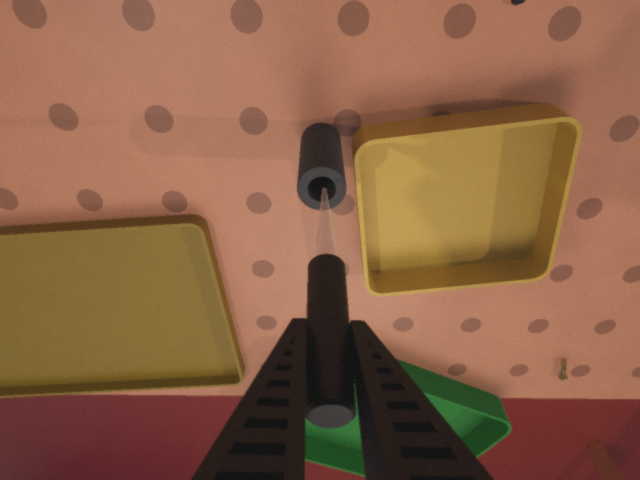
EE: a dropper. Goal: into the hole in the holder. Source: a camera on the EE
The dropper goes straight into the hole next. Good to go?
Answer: No. Swing the dropper's tail end 3.7° closer to the camera, pivoting on its tip. Shift the dropper 5.6 mm farther from the camera. Then push it straight in.
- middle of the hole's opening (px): (321, 189)
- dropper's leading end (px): (324, 188)
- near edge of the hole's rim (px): (321, 176)
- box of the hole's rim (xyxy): [307, 176, 336, 201]
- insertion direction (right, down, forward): [-0.01, -0.57, 0.82]
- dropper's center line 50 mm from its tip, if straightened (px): (326, 259)
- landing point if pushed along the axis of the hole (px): (323, 178)
